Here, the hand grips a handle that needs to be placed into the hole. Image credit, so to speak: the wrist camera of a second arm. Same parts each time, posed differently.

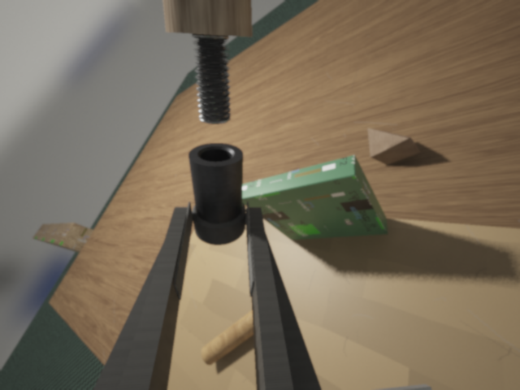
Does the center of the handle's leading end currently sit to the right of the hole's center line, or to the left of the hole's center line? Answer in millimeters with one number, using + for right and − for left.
+0.3
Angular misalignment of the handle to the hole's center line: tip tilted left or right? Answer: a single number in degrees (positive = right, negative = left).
0
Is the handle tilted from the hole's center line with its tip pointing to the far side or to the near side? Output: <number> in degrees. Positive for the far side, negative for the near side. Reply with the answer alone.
-1
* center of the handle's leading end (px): (215, 119)
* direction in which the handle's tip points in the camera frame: [-0.05, 0.82, 0.57]

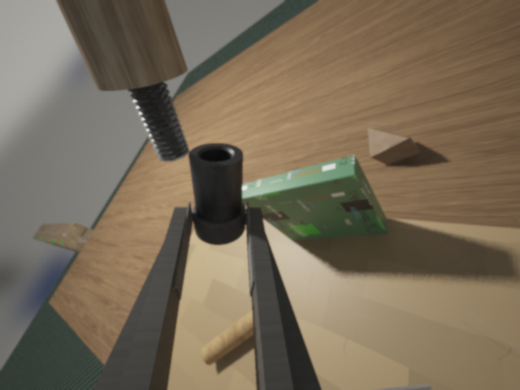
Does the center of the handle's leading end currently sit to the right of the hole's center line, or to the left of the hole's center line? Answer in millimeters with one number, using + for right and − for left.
-13.0
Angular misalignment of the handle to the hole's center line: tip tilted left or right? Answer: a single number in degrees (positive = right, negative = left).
+10
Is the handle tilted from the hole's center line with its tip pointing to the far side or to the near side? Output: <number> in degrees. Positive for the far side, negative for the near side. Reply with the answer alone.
+2
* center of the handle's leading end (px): (174, 154)
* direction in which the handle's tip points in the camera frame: [0.11, 0.76, 0.64]

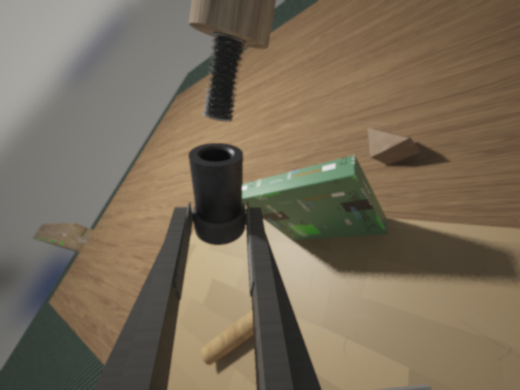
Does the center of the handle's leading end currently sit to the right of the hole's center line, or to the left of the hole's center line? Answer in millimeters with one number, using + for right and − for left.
+1.1
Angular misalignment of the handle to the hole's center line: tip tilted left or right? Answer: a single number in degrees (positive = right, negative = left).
-12
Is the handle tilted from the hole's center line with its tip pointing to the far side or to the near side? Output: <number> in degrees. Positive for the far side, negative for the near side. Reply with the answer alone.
-7
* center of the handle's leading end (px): (217, 117)
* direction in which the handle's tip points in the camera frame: [-0.23, 0.87, 0.43]

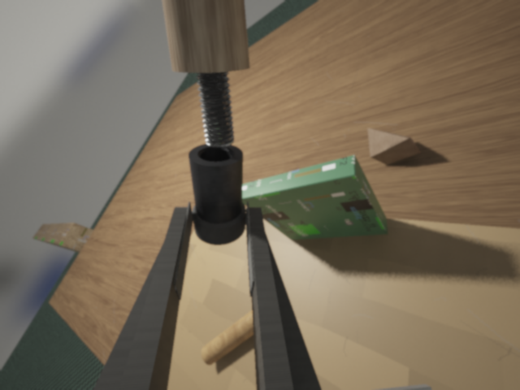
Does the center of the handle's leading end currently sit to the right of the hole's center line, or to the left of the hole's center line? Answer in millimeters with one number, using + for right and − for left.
+1.6
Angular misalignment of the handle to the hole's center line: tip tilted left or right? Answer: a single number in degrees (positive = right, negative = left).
+4
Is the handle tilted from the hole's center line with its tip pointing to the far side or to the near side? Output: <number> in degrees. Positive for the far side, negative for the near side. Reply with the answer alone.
-2
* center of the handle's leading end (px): (220, 142)
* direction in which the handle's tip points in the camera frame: [0.02, 0.83, 0.56]

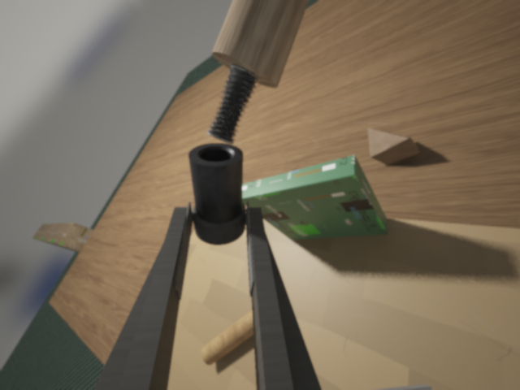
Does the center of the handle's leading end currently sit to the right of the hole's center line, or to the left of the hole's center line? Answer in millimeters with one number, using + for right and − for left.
+1.5
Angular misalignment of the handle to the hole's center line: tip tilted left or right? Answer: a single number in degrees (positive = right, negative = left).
-23
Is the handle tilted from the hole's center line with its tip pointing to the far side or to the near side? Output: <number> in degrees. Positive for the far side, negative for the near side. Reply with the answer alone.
-15
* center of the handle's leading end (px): (220, 138)
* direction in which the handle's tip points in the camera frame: [-0.40, 0.88, 0.27]

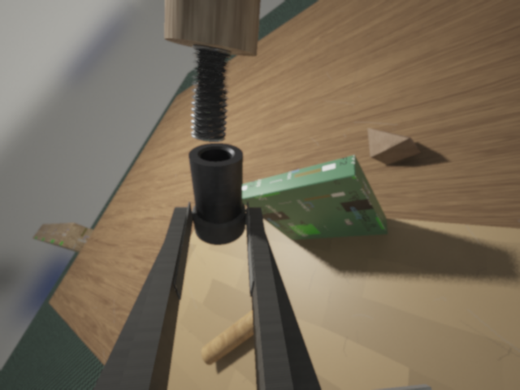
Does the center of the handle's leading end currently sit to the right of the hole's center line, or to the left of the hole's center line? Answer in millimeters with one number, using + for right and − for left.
-1.9
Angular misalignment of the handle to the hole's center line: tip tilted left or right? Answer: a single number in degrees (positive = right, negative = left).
-6
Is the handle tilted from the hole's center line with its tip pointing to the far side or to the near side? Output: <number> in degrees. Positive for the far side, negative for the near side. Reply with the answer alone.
-7
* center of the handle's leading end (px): (208, 137)
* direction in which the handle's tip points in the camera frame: [-0.14, 0.88, 0.46]

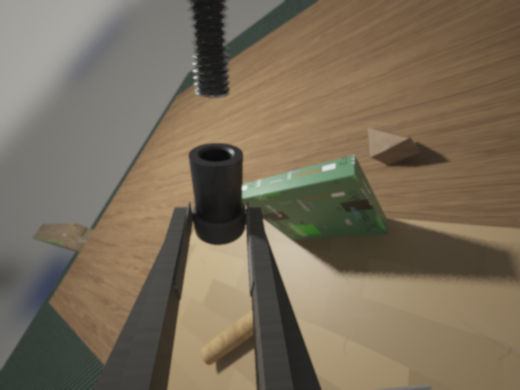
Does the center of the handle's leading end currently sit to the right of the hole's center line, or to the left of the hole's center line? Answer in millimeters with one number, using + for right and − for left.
0.0
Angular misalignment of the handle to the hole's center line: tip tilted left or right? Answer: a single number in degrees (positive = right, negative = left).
0
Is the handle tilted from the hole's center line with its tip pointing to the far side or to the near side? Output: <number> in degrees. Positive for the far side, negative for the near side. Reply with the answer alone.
0
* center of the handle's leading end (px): (212, 94)
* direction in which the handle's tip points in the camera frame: [-0.05, 0.81, 0.58]

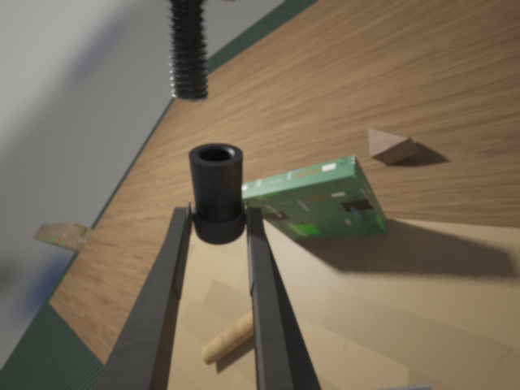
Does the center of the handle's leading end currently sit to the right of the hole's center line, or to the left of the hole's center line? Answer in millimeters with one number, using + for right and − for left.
-6.2
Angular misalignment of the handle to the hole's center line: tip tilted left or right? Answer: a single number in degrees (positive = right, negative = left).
-4
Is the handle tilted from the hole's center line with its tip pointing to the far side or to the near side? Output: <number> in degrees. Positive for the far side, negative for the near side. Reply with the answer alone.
+2
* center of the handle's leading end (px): (190, 97)
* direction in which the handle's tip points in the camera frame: [-0.13, 0.79, 0.60]
